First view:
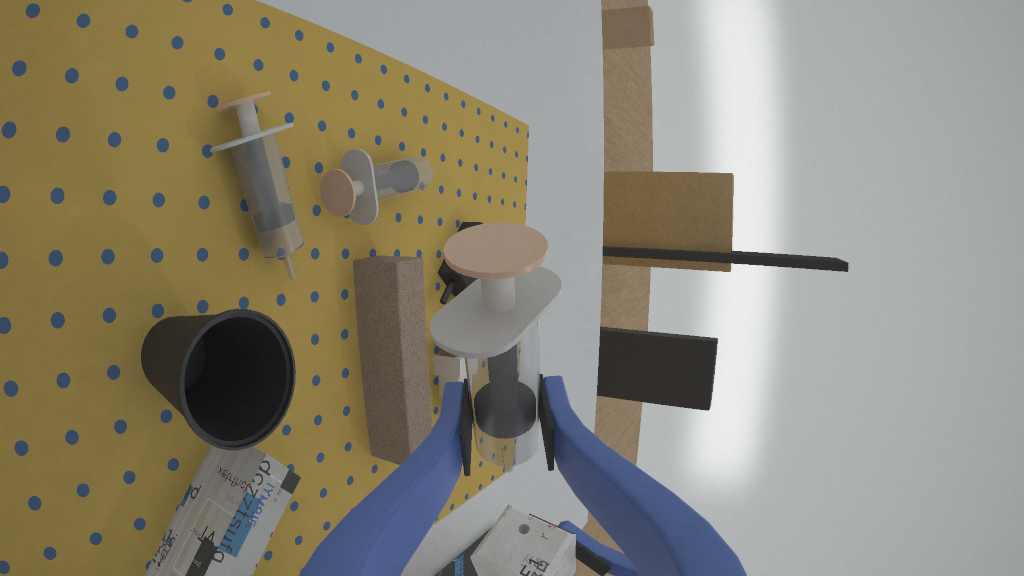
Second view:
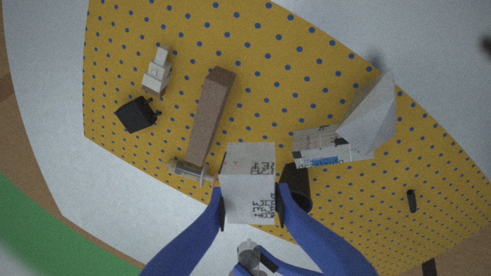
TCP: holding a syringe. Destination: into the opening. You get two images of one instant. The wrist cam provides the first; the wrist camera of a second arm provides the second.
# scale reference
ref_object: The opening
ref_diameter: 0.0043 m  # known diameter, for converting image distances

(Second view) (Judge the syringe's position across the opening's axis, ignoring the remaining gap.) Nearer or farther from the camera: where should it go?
nearer
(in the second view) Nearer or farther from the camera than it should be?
farther
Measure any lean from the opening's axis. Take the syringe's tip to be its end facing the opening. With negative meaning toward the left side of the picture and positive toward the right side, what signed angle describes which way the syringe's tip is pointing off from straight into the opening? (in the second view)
+5°
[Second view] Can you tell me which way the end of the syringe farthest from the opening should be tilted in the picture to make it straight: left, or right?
Right
